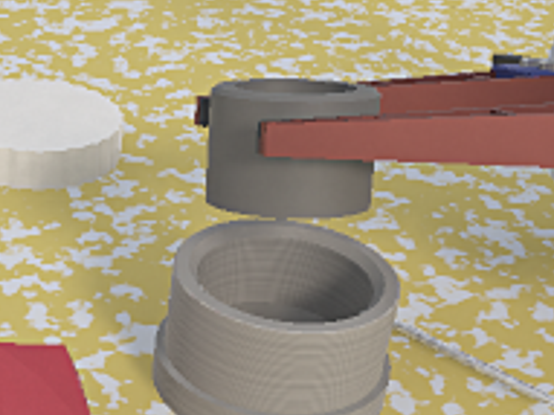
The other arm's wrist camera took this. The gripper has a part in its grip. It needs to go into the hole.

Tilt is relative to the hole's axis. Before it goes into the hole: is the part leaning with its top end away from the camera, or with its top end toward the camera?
away

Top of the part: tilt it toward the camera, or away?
Toward

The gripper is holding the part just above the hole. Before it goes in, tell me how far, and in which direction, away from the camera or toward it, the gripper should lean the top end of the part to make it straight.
15 degrees, toward the camera

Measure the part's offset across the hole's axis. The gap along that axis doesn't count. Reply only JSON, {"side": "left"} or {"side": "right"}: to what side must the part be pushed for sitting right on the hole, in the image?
{"side": "right"}

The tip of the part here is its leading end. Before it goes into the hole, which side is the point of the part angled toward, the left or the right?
It's angled toward the right.

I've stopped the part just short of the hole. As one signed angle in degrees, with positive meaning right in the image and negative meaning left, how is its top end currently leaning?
-6°

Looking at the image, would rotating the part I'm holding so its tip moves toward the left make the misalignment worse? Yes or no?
No
